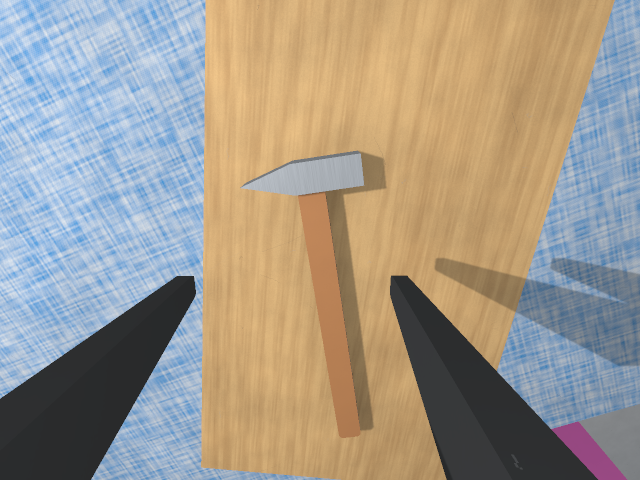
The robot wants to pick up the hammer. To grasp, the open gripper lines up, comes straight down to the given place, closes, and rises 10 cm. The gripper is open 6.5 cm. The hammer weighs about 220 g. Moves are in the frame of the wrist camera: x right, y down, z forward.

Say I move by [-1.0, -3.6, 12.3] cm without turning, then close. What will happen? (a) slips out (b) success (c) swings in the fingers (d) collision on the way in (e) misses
b
